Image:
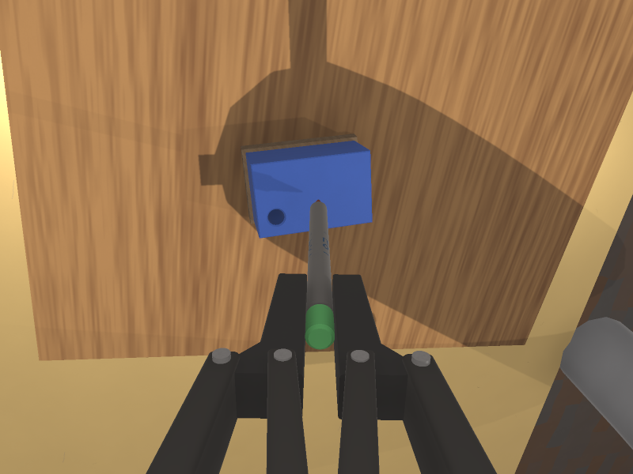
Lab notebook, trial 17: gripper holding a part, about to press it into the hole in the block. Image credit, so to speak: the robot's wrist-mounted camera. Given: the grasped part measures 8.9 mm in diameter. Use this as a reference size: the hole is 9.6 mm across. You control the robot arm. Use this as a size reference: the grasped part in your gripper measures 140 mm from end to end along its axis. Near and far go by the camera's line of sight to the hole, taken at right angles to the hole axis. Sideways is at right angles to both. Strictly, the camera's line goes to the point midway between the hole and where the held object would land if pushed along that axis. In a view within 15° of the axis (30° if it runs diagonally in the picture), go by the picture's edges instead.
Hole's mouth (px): [276, 217]
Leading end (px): [318, 200]
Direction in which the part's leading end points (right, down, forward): [0.00, -0.36, 0.93]
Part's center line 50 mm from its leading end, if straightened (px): [341, 230]
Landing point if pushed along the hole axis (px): [315, 195]

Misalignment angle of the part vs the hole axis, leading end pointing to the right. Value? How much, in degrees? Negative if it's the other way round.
11

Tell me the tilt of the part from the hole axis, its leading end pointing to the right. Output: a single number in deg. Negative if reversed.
11
